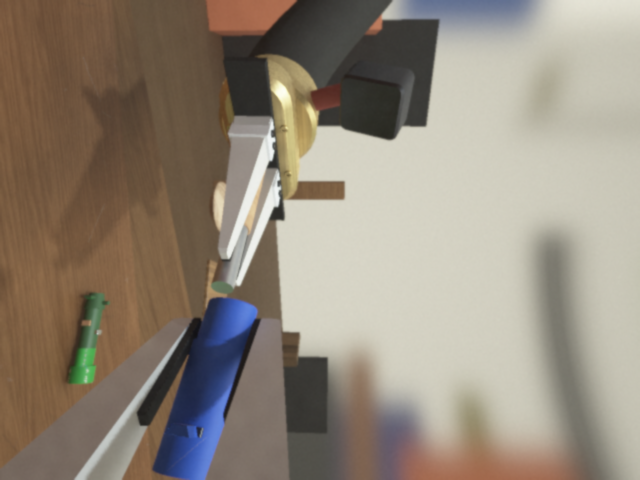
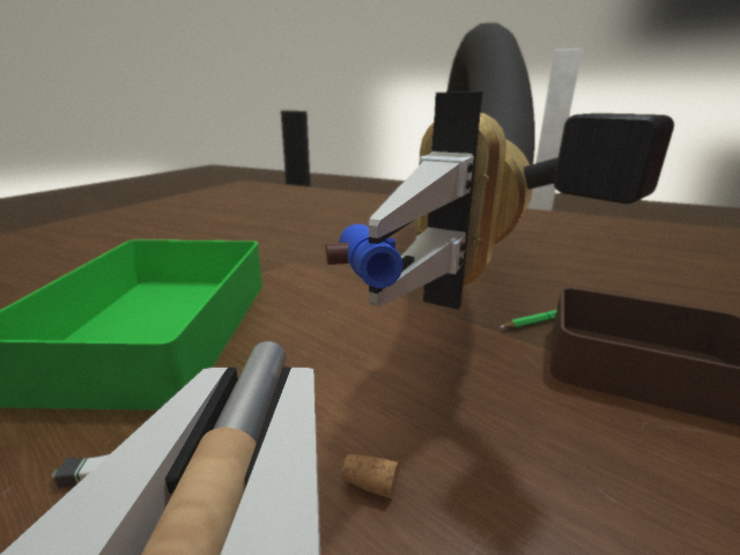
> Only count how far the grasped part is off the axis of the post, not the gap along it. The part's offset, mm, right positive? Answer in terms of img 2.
29 mm
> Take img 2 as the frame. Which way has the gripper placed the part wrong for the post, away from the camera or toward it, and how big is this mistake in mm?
Toward the camera, 25 mm.
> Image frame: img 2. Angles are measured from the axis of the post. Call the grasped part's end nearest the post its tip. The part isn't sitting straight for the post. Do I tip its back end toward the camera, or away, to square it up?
Toward
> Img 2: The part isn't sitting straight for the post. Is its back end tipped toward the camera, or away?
Away
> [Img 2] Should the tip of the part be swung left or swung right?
It should be swung left.
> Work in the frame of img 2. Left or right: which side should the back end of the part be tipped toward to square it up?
Right
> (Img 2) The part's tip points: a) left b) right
b
